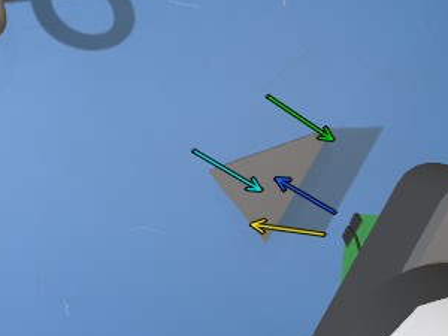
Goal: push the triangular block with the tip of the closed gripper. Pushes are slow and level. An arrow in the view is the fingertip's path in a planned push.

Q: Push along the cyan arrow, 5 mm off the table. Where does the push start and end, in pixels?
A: From (194, 151) to (260, 189)

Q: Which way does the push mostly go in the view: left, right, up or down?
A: right

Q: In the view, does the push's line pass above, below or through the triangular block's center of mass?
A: Below it

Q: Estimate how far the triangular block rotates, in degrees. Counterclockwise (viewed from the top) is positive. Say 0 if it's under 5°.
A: 27
